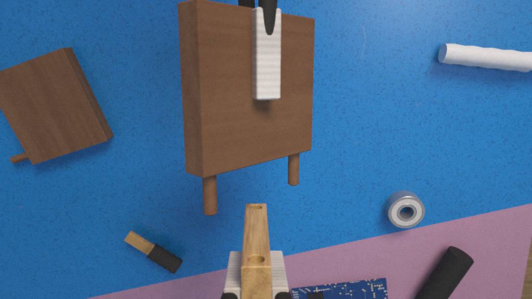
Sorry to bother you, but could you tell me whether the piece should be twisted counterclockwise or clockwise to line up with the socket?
Counterclockwise
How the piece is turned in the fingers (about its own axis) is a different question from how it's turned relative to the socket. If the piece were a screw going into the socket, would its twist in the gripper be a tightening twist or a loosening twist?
It would be a loosening twist of 26 degrees.
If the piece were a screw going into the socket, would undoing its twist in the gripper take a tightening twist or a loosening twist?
It would take a tightening twist of 26 degrees.
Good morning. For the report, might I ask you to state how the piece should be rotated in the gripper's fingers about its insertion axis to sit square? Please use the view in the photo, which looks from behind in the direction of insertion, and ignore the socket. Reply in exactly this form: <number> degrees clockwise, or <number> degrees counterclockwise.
26 degrees clockwise
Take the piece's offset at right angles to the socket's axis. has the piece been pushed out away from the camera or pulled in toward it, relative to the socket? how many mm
pushed out away from the camera, 2.6 mm
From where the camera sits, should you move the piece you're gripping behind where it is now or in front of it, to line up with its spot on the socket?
In front
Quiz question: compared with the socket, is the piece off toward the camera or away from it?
Away from it
